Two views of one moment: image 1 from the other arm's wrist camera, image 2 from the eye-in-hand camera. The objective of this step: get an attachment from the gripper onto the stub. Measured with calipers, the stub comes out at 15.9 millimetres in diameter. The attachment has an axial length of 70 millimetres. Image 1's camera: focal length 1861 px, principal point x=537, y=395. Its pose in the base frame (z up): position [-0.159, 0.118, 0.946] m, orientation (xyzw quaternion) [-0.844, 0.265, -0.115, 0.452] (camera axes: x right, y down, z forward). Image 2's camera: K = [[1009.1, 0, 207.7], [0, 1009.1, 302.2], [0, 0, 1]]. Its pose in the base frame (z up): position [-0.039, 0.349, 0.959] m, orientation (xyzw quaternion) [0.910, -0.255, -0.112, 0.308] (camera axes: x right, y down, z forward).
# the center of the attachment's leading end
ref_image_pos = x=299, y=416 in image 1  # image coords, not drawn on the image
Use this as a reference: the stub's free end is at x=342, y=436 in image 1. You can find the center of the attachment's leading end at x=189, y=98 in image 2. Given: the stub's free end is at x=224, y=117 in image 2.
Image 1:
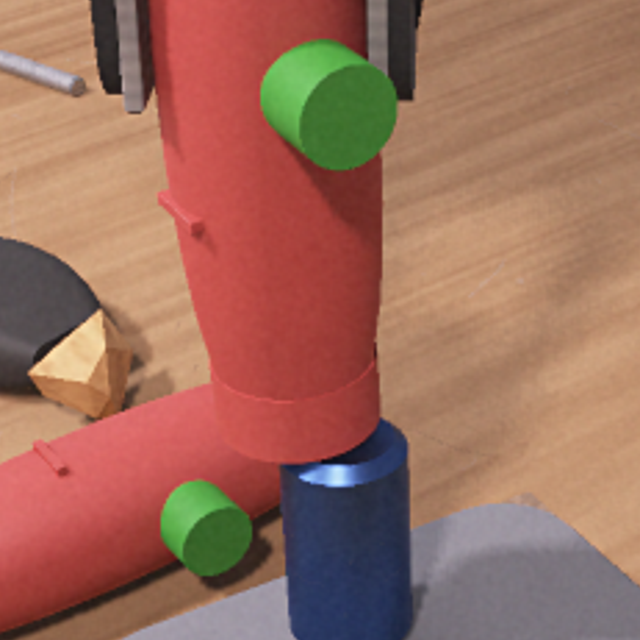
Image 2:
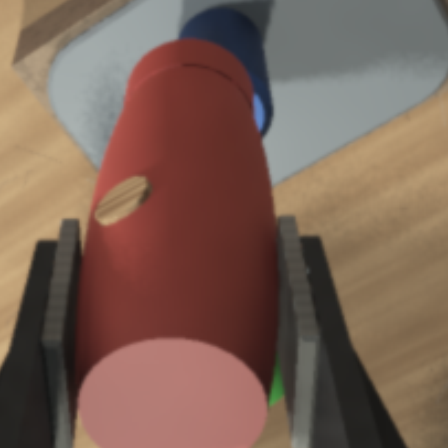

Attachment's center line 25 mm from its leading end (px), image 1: x=282, y=238
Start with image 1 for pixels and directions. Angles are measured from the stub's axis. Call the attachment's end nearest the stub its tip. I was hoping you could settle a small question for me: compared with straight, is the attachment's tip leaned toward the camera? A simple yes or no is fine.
No
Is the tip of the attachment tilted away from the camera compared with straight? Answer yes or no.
yes
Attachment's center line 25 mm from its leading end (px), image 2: x=185, y=181
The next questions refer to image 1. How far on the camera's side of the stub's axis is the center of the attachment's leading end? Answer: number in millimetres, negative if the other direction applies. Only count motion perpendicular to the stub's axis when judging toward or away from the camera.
-4.1
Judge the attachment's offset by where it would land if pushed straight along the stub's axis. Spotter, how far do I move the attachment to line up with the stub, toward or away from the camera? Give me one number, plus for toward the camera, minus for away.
+4.1 mm
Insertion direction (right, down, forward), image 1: [-0.02, 0.85, 0.53]
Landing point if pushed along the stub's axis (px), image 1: x=299, y=420
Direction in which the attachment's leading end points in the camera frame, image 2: [0.01, -0.62, 0.79]
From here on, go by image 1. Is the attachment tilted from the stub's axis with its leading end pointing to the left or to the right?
Right
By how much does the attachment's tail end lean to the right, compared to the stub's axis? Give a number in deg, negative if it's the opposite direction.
-2
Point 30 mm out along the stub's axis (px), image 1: x=332, y=214
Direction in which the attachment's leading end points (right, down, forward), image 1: [0.01, 0.83, 0.56]
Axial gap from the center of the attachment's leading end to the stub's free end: 0.6 mm
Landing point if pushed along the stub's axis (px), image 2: x=189, y=97
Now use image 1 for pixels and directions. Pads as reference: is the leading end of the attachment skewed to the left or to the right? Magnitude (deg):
2° right
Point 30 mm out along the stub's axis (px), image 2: x=231, y=213
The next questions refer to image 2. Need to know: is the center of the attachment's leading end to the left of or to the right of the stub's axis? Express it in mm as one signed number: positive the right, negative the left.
-5.4
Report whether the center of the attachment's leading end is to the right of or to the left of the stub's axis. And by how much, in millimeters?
5.4 mm left
